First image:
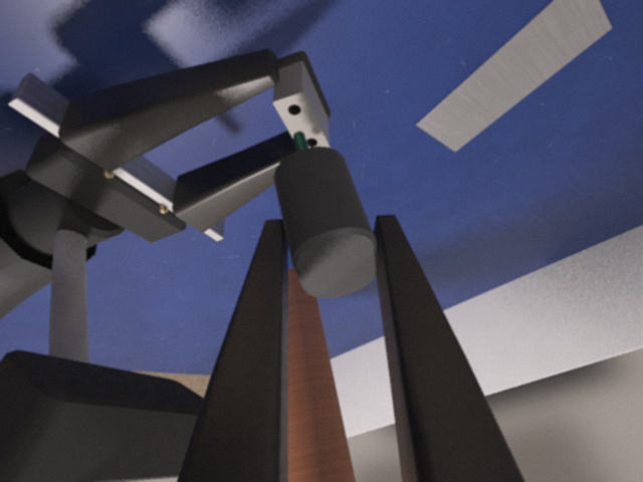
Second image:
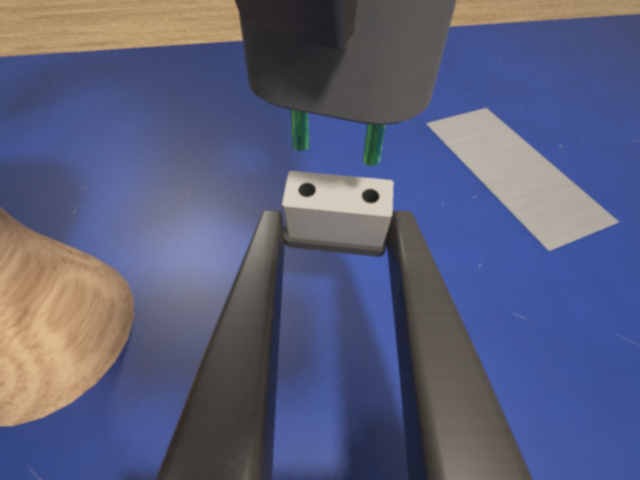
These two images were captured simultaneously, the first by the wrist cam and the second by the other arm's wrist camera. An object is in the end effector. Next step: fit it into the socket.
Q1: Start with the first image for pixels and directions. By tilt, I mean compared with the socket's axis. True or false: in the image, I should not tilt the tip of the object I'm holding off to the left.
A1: True

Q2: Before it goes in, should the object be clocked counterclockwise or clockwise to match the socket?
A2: counterclockwise

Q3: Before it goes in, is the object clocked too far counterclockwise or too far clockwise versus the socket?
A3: clockwise

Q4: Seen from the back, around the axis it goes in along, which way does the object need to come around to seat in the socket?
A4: Counterclockwise

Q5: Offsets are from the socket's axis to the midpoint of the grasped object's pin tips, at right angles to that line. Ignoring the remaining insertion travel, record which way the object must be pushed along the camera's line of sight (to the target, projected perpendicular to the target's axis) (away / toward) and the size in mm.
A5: Away, 1.6 mm

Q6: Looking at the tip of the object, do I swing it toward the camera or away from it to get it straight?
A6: Toward

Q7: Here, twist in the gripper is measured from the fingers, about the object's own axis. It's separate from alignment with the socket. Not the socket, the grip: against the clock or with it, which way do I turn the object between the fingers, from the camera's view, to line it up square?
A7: with

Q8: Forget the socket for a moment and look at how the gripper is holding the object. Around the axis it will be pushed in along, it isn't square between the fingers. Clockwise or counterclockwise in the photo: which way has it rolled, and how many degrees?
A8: counterclockwise, 9 degrees
